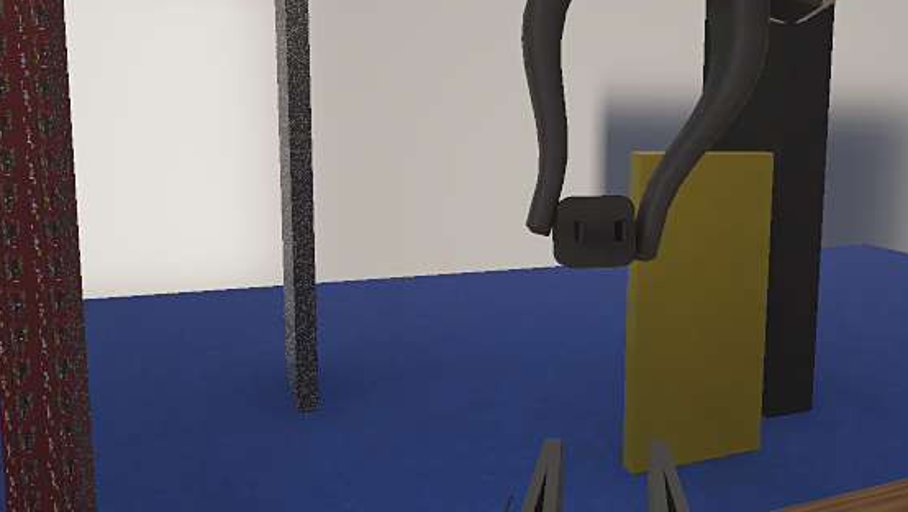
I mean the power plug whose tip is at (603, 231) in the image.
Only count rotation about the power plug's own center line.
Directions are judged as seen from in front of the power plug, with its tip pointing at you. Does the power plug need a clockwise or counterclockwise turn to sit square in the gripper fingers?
Clockwise
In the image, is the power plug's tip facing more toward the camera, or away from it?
Toward
